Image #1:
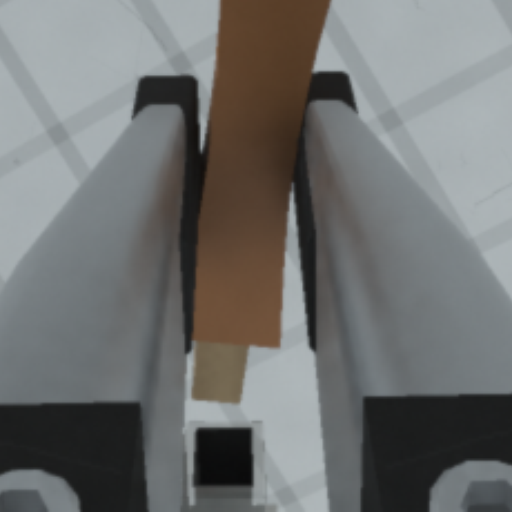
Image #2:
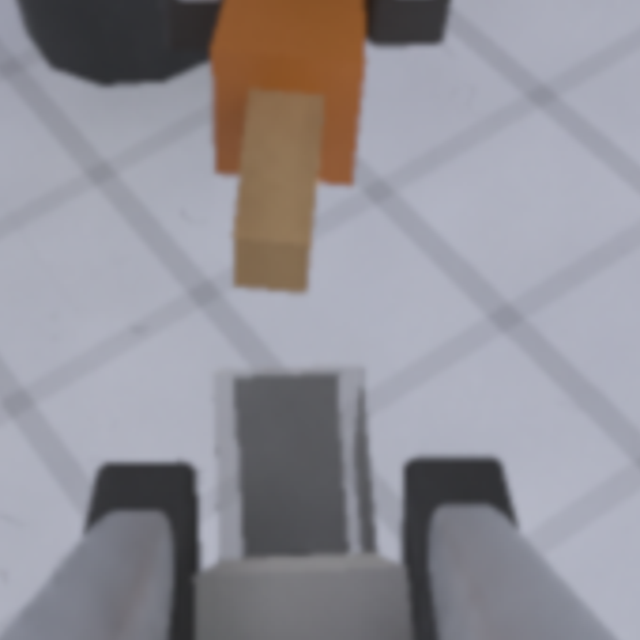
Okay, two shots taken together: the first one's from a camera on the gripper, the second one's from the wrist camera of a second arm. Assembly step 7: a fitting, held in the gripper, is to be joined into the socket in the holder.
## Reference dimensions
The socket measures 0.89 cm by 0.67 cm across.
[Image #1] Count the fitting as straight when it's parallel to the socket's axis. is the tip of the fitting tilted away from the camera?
yes
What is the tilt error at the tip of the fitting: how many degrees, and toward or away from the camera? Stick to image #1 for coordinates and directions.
3.8° away from the camera
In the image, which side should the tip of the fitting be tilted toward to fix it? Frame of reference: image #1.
Right
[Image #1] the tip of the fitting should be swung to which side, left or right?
right
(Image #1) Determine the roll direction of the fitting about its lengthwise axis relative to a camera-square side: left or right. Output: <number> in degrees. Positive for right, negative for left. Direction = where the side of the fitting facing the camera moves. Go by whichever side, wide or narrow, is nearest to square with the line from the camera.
4.7
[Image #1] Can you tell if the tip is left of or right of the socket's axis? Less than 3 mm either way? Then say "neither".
neither
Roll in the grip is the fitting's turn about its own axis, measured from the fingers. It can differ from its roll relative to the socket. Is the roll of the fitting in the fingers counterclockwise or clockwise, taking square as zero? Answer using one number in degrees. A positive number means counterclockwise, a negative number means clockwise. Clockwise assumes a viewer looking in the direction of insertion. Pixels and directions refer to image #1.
-0.2
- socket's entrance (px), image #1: [223, 455]
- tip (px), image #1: [216, 377]
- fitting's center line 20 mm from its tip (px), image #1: [236, 234]
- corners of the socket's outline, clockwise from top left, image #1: [197, 429], [251, 428], [251, 484], [194, 485]
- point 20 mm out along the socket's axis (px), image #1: [218, 313]
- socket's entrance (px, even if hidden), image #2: [285, 407]
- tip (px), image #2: [270, 266]
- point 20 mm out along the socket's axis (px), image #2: [272, 167]
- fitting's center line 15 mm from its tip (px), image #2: [289, 93]
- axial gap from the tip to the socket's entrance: 11.3 mm
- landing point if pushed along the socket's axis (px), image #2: [278, 406]
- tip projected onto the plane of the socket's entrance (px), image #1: [219, 456]
